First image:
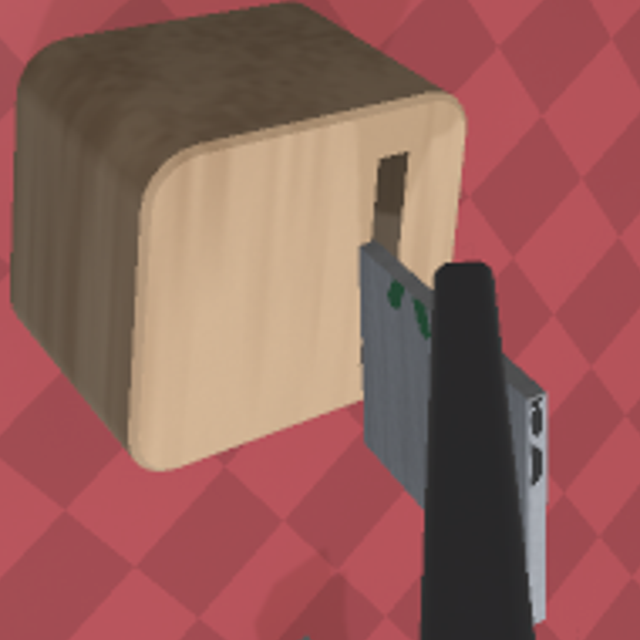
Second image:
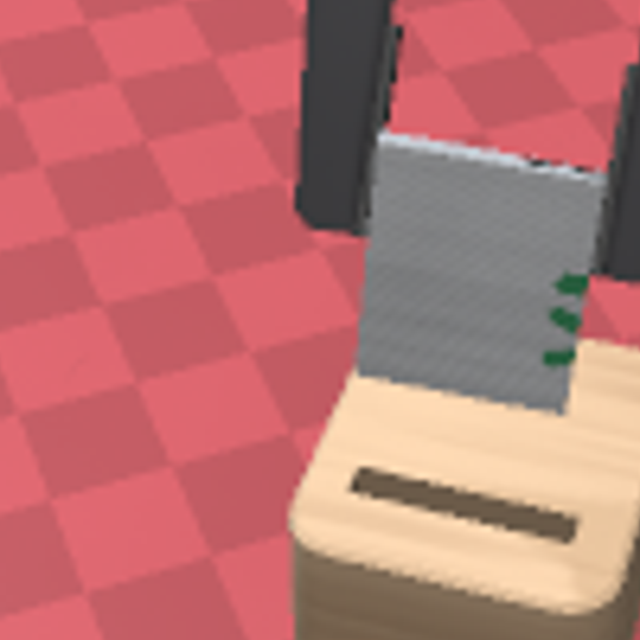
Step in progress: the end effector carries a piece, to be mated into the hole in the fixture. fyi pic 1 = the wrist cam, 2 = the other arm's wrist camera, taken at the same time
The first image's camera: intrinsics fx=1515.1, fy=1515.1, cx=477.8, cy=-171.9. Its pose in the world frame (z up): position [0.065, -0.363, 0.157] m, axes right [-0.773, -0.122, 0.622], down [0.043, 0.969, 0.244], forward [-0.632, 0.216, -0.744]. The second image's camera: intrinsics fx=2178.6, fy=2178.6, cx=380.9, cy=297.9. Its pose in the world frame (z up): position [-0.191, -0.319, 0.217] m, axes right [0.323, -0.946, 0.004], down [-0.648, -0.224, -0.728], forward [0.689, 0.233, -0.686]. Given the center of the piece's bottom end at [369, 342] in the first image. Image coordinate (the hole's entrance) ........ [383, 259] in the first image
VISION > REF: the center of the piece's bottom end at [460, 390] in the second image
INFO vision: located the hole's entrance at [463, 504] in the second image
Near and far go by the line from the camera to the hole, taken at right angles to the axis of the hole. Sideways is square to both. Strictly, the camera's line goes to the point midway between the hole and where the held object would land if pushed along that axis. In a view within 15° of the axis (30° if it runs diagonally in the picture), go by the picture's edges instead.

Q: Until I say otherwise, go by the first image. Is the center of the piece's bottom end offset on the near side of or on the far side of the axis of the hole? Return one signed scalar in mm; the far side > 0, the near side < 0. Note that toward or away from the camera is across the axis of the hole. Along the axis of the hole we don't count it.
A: -3.8
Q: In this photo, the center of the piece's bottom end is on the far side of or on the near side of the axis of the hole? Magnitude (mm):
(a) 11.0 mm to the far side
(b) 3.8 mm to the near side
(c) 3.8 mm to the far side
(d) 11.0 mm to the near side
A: b
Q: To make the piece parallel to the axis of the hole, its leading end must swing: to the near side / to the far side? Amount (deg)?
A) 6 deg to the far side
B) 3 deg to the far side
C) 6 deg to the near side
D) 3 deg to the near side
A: C
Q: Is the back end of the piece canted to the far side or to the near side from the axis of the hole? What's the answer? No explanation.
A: near side
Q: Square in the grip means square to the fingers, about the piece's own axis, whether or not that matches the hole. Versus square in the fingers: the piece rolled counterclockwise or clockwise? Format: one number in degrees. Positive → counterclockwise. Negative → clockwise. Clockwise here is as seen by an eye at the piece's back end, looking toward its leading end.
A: -1
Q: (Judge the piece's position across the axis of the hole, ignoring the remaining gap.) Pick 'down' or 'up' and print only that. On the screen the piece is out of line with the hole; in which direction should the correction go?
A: up
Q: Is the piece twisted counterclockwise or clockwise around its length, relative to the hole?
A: counterclockwise
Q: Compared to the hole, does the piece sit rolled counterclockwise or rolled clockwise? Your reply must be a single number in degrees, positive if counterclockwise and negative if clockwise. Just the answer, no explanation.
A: 6
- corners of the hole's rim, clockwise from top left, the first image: [378, 158], [408, 151], [388, 354], [359, 364]
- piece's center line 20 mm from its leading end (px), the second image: [479, 248]
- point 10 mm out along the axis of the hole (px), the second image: [466, 443]
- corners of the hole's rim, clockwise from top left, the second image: [358, 465], [581, 517], [572, 545], [347, 491]
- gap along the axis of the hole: 9.3 mm
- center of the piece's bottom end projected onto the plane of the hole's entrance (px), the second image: [458, 447]
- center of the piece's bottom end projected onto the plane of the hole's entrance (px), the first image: [321, 301]
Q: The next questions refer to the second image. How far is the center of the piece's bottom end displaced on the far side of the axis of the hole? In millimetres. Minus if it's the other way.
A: 8.7
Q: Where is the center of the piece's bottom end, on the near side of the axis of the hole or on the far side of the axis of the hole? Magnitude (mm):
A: 8.7 mm to the far side
